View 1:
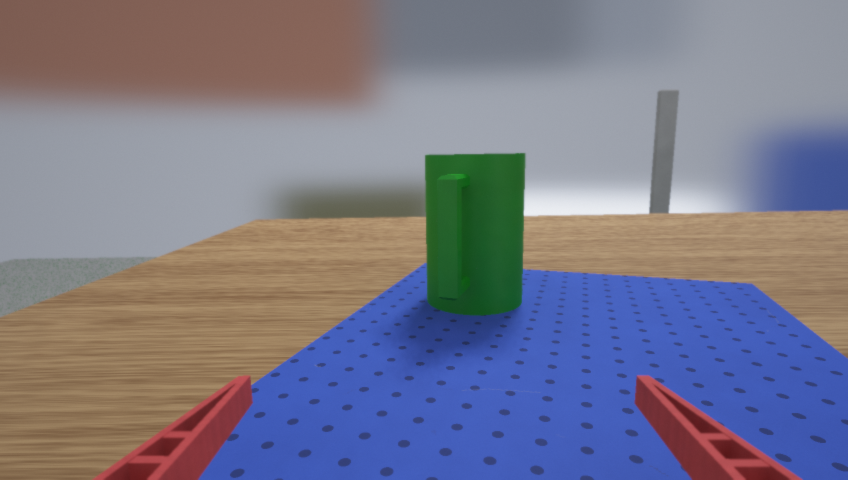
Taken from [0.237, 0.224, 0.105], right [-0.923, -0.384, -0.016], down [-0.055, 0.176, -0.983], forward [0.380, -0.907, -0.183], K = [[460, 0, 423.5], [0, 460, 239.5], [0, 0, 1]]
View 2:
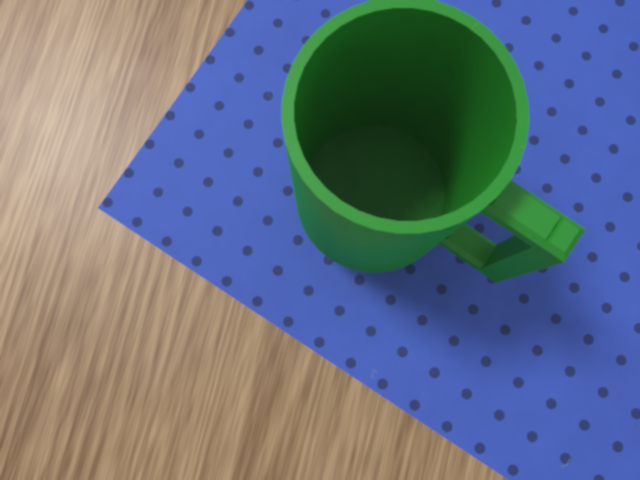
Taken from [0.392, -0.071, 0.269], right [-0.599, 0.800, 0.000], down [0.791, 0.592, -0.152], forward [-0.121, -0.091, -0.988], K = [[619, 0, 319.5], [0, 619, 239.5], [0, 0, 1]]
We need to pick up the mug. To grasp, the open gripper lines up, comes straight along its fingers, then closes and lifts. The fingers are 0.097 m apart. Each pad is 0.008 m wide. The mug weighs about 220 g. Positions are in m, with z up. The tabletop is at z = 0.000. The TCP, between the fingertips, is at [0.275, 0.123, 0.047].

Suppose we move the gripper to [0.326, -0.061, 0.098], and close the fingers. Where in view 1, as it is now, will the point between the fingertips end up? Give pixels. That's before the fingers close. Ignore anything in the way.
[466, 164]

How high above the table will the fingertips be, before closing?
0.098 m

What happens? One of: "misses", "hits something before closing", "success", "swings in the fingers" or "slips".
slips

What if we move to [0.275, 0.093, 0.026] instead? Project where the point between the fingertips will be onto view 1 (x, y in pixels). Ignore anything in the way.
[474, 404]

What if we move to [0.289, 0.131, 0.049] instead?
[378, 384]

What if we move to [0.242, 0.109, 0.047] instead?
[584, 386]
